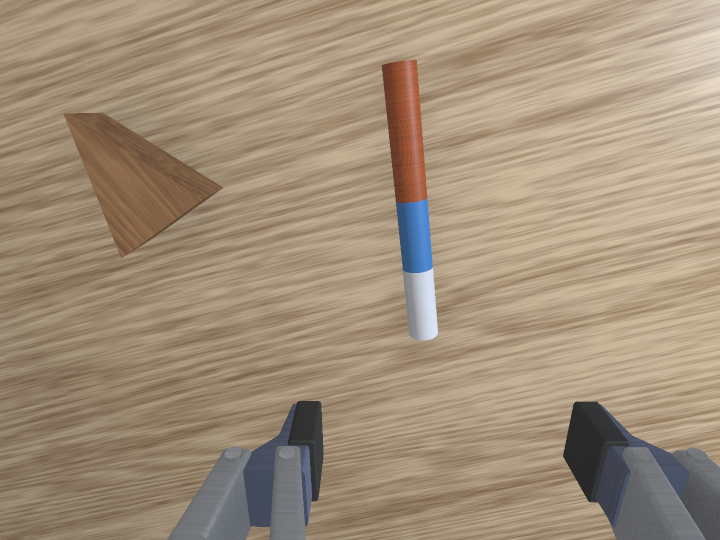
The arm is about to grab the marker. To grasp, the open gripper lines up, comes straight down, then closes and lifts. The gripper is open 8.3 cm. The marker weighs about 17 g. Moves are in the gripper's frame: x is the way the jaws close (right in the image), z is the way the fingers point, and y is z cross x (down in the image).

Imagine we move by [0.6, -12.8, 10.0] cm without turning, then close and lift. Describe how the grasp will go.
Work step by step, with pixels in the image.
Open fingertips: [345, 47] and [529, 45]
Their height above the table: 0.7 cm
Way in: clear.
The fingers overlap it by 0.9 cm from their tips.
Width at the pads: 1.5 cm
Once gripped, the pads press on it head-on.
Weight: about 17 g
Center of mass: [412, 213], 6.9 cm horizontally from the middle of where it's gripped
The pads can hold that.
Answer: It's held firmly, and lifts cleanly.

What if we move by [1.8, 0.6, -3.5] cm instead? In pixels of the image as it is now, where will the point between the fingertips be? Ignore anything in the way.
[532, 539]

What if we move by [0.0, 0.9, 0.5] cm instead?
[440, 441]

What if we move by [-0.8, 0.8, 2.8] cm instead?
[413, 398]
